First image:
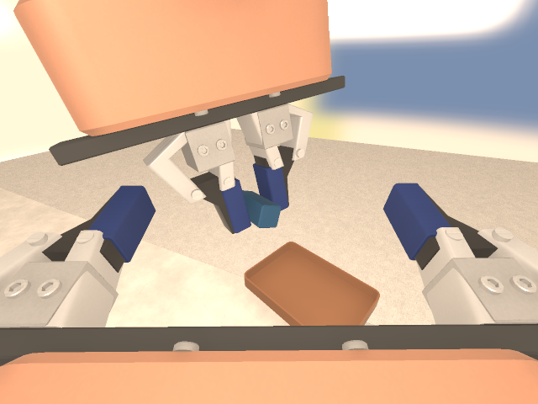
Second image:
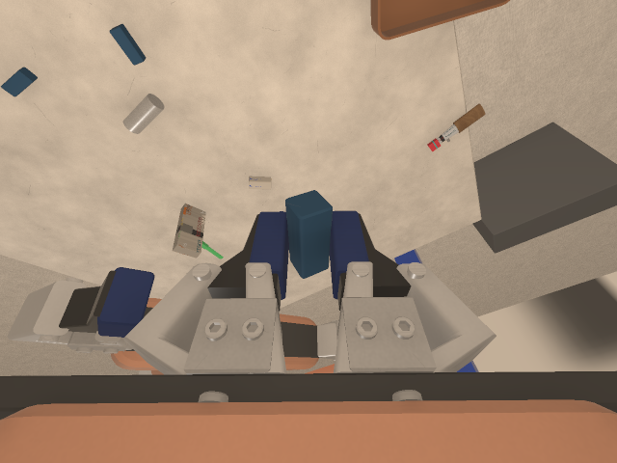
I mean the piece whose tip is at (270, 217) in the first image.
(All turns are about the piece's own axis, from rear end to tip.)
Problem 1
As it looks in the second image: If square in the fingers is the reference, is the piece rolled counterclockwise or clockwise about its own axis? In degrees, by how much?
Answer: 28 degrees counterclockwise
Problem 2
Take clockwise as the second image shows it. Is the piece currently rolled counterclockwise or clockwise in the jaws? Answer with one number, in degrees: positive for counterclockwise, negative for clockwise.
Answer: +28
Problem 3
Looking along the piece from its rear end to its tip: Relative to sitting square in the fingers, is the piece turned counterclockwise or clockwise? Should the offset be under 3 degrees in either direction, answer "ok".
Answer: Counterclockwise
